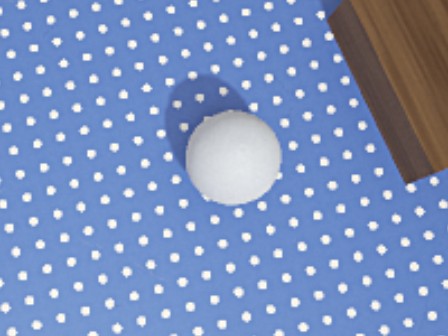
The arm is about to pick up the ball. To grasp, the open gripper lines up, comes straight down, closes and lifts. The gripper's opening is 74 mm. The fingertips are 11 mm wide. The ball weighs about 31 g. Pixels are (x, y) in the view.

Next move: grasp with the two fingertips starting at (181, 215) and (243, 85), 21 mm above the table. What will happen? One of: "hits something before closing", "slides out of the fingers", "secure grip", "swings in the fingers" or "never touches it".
secure grip
